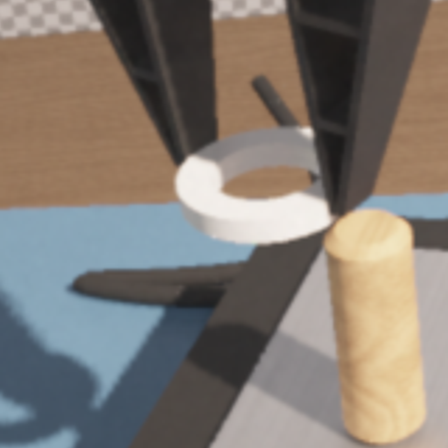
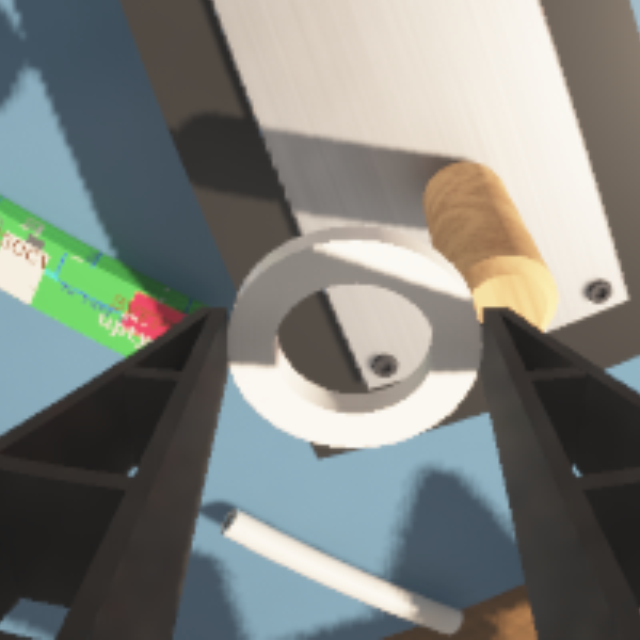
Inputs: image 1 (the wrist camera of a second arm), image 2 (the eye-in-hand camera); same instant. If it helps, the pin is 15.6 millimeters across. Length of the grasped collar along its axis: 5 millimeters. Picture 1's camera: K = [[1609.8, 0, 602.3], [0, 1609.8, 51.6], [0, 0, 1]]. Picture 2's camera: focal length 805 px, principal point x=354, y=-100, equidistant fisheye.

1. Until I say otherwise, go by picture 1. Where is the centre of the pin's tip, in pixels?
x=366, y=227
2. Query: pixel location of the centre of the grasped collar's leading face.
x=270, y=194
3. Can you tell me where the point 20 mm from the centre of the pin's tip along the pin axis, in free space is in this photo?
x=357, y=131
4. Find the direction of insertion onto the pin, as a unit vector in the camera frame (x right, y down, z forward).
[0.01, 0.89, 0.46]
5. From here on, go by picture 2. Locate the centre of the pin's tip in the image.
x=505, y=311
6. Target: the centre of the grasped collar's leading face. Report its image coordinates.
x=354, y=333
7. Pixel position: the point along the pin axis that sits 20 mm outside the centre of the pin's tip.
x=535, y=392
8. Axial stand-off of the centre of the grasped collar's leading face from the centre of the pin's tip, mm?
2.0 mm
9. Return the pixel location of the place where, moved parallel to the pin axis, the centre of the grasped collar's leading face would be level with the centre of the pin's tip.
x=354, y=326
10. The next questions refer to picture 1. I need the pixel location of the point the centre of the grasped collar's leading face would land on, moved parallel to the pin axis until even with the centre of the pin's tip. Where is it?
x=271, y=203
